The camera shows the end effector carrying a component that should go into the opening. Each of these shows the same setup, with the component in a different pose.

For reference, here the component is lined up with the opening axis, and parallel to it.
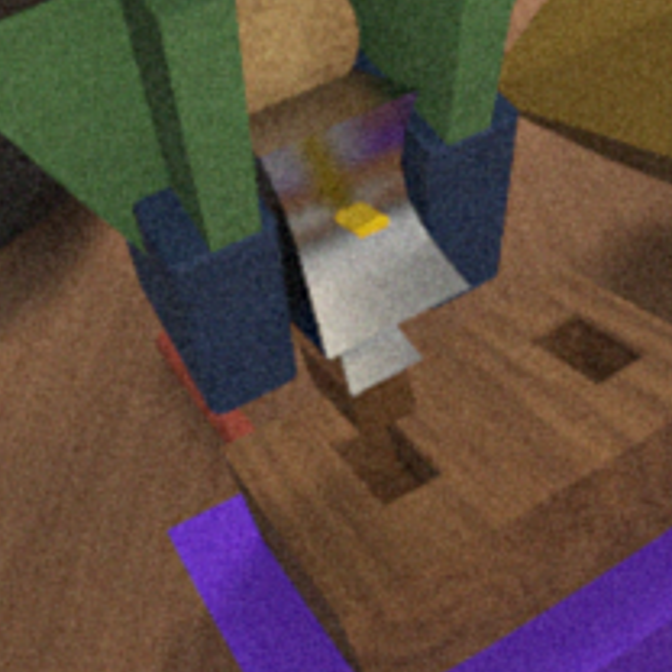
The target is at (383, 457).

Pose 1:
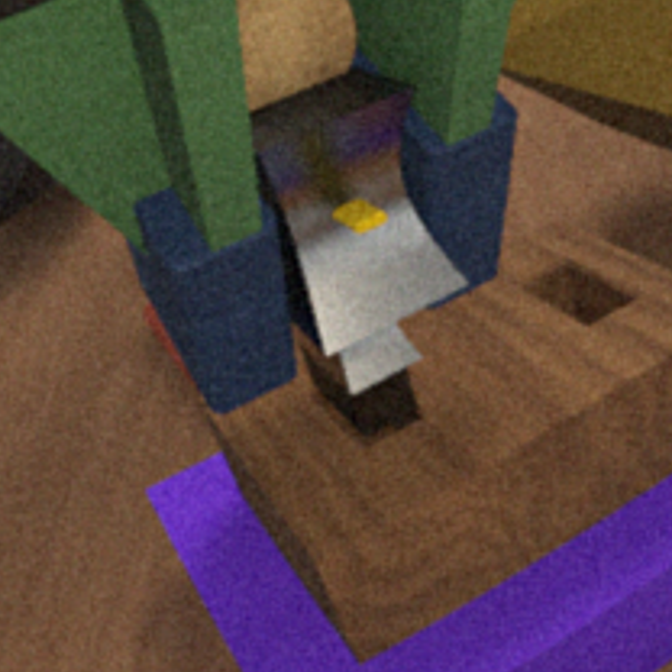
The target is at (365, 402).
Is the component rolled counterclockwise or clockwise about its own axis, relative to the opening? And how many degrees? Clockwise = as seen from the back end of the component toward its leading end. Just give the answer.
0°
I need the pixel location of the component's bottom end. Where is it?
(364, 399)
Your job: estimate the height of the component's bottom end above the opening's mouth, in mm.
0.4 mm

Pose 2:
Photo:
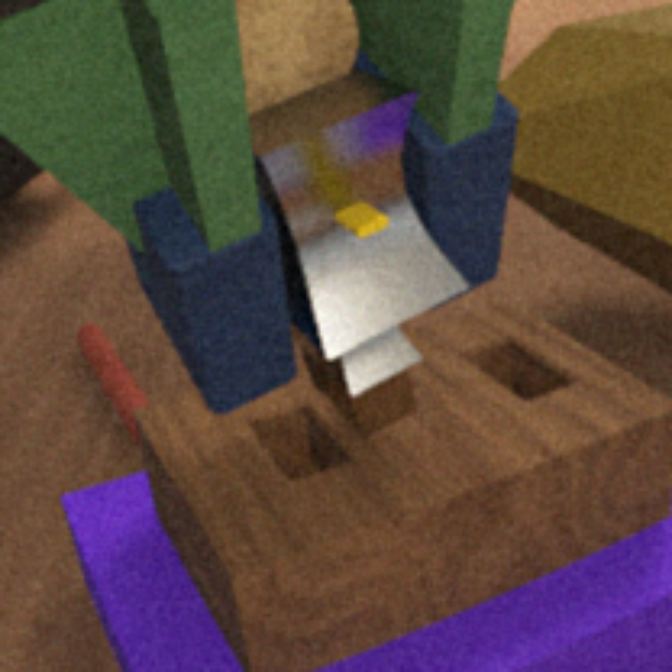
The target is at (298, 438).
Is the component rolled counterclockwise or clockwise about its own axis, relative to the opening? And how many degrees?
Clockwise, 1°
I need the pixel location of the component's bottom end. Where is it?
(364, 399)
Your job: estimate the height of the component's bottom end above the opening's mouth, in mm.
4.0 mm

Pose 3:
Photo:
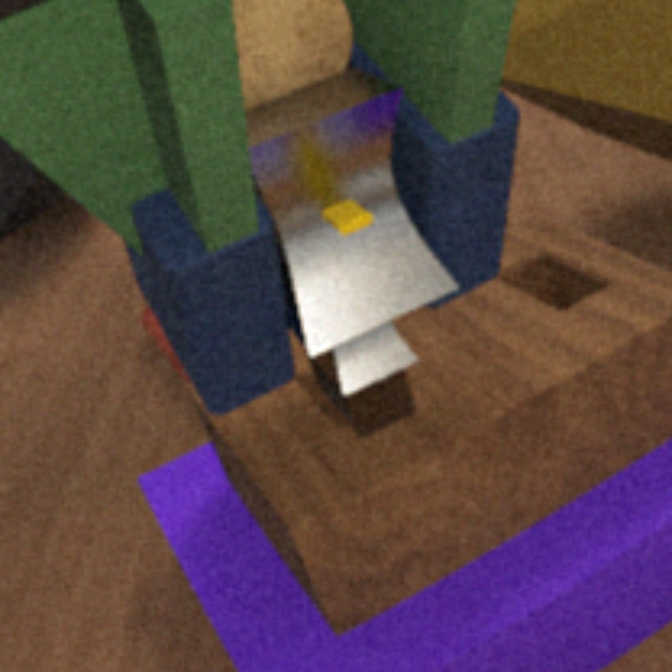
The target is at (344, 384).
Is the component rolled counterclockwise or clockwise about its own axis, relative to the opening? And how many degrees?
Clockwise, 4°
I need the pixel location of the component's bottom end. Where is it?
(366, 400)
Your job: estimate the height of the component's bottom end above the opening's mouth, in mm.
0.2 mm

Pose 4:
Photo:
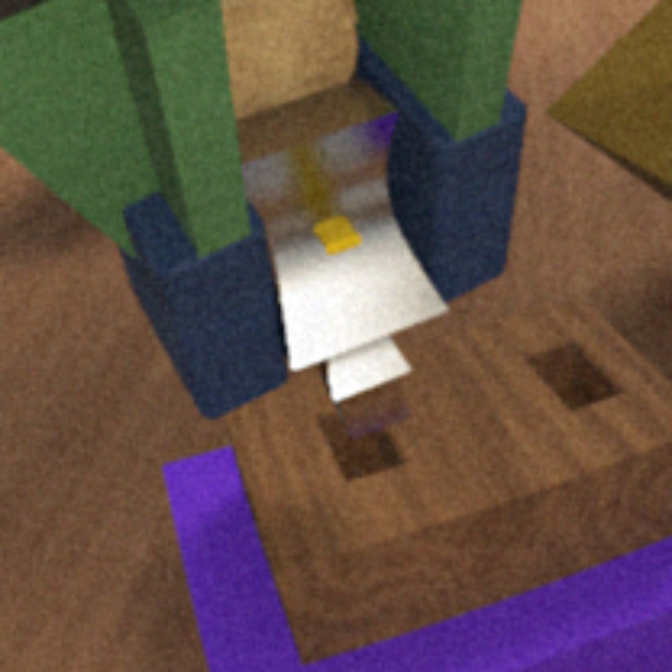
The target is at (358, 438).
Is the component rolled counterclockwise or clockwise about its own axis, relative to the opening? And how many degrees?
0°
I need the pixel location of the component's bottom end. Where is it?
(363, 397)
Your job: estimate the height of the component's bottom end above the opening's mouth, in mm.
12.0 mm

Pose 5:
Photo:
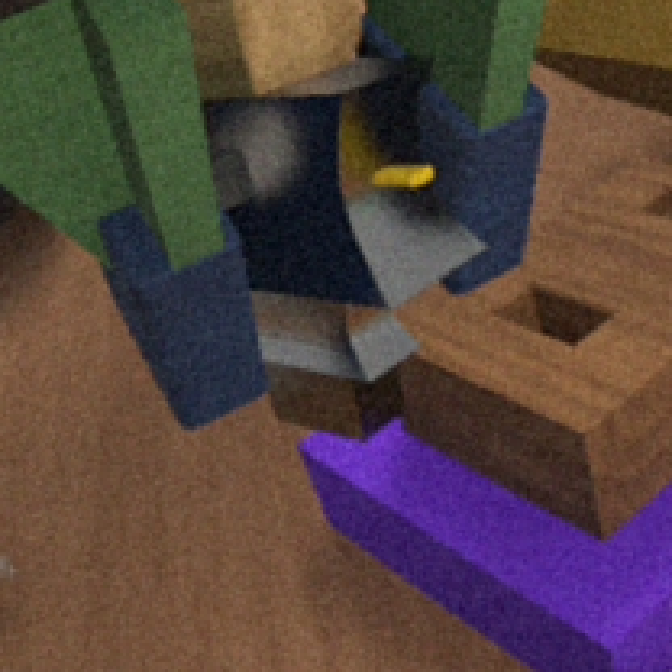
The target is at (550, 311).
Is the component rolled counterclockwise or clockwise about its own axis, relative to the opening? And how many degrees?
Counterclockwise, 13°
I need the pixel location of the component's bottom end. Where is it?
(339, 417)
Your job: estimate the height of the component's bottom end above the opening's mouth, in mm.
2.8 mm

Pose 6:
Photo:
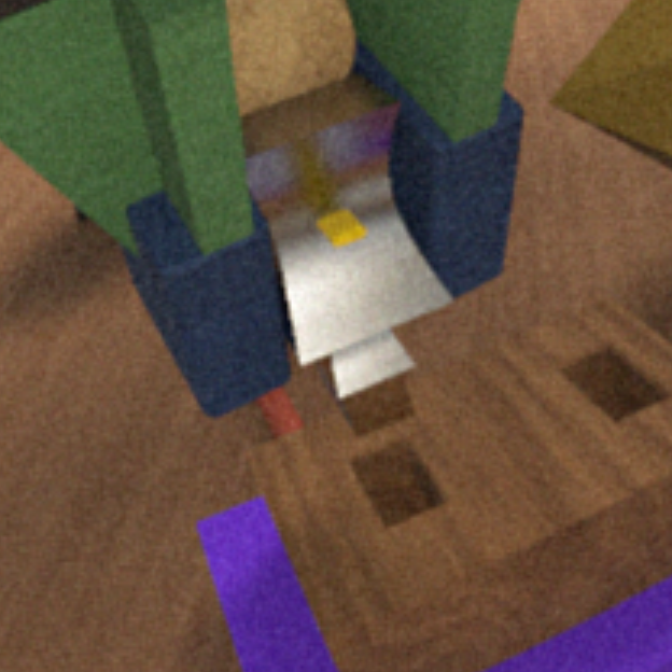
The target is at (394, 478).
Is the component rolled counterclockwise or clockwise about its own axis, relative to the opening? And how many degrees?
0°
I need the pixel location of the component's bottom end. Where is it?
(366, 397)
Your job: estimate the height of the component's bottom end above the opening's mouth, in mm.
12.4 mm

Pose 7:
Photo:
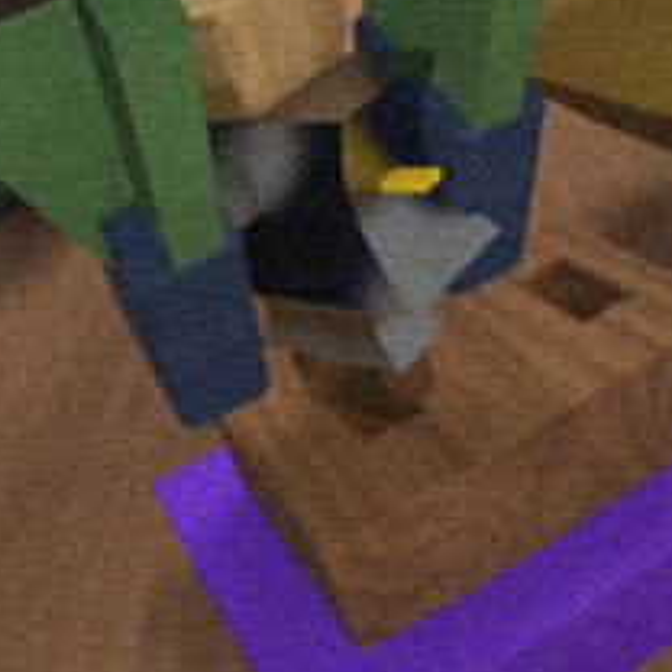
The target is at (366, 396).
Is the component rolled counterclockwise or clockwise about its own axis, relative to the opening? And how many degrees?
Counterclockwise, 25°
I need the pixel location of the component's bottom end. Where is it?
(374, 395)
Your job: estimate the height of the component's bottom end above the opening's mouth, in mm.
1.8 mm
